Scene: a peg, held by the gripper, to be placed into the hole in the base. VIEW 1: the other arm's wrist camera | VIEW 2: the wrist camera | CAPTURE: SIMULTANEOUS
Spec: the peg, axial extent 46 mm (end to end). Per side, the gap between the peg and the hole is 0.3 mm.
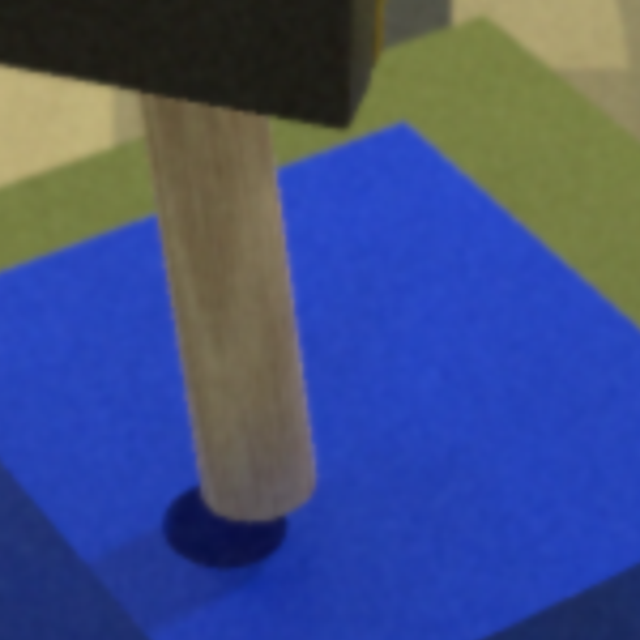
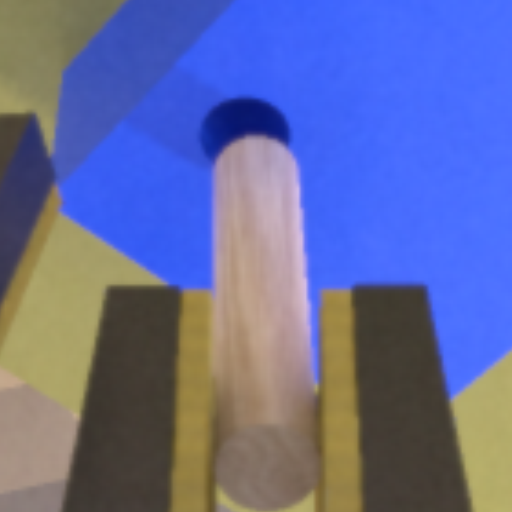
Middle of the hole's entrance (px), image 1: (225, 524)
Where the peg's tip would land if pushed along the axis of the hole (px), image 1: (258, 520)
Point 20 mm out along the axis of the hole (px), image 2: (243, 274)
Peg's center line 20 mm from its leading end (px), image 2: (260, 287)
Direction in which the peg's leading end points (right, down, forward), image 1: [0.08, 0.84, 0.54]
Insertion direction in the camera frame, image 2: [0.03, -0.70, 0.71]
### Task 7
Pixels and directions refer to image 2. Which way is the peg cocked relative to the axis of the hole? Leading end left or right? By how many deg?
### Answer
1° left
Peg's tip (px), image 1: (259, 483)
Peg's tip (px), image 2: (255, 175)
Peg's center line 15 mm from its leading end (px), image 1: (231, 293)
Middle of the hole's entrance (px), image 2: (245, 136)
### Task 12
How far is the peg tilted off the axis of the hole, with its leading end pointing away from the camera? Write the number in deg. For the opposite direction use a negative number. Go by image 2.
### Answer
8
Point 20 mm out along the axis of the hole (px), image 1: (228, 282)
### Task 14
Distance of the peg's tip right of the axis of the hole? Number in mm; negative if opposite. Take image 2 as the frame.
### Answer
1
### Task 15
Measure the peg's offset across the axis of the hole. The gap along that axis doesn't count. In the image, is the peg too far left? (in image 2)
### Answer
No
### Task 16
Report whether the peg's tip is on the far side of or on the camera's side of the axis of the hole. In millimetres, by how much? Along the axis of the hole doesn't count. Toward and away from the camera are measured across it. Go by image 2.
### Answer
2 mm to the far side
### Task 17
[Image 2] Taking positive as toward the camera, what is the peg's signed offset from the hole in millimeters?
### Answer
-2 mm
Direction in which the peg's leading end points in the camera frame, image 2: [0.01, -0.59, 0.81]
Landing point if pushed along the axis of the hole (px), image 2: (256, 154)
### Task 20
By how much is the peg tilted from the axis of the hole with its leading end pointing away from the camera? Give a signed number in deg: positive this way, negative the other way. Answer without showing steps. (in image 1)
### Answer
-3
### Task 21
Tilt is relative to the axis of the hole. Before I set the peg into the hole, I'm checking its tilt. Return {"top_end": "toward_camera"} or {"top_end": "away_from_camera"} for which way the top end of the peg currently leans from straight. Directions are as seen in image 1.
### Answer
{"top_end": "away_from_camera"}
